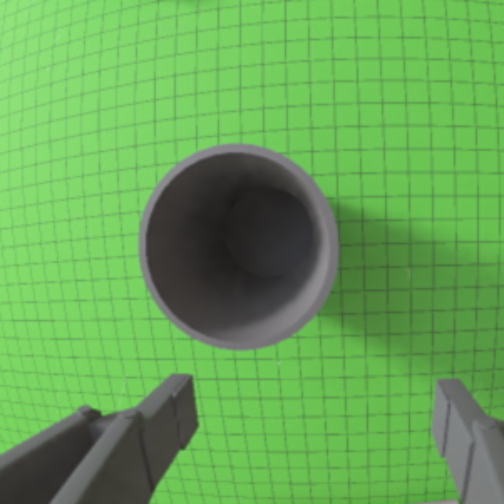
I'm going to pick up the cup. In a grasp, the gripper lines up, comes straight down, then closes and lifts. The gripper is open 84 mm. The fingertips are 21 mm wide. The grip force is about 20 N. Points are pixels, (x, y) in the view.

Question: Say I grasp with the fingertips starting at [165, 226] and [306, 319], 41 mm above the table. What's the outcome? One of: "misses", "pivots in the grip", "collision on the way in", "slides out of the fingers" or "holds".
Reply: holds
